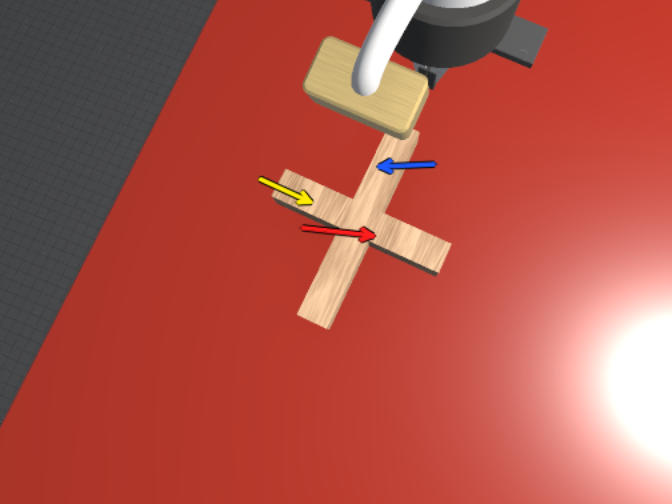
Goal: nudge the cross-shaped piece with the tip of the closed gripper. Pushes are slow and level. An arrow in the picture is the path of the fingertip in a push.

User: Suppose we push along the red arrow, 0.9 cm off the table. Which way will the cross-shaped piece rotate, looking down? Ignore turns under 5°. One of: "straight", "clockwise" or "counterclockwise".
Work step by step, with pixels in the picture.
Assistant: The push goes from (303, 227) to (372, 235).
In the picture, it goes mostly right.
The center of mass is at (361, 223).
The push's line passes below the center of mass.
Pushing right, below the center of mass, turns it counterclockwise.
Answer: counterclockwise
